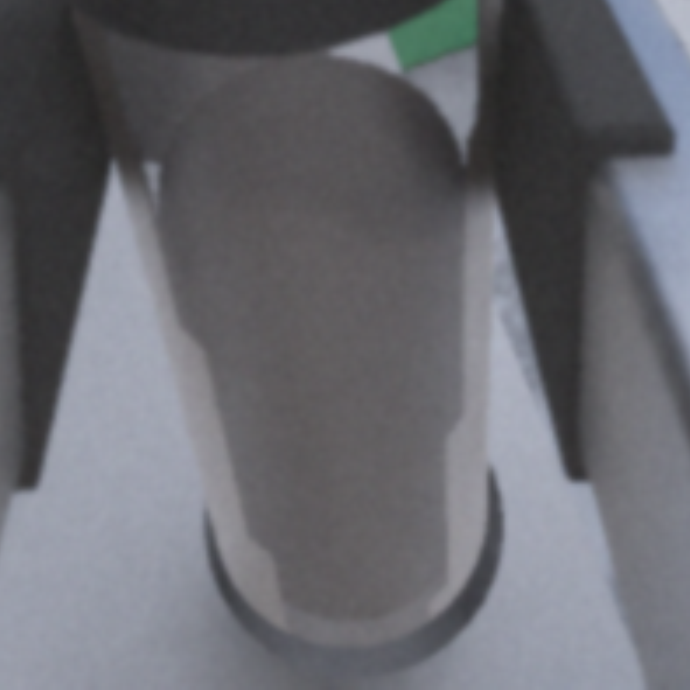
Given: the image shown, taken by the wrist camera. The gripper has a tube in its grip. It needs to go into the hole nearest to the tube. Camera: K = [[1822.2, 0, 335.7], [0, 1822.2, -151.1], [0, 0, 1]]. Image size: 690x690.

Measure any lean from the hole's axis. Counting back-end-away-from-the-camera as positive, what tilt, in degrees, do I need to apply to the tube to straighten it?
-3 degrees

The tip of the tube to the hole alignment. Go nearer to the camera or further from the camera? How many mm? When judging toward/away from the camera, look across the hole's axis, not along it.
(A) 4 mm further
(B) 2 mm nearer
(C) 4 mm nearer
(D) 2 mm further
D

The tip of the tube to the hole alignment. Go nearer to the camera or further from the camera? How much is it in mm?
2 mm further

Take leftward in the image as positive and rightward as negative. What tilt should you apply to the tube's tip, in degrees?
4°
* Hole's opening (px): (354, 517)
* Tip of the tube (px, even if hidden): (350, 510)
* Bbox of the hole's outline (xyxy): [204, 373, 504, 677]
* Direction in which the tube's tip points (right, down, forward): [0.05, 0.66, 0.75]
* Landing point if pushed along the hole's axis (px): (349, 534)
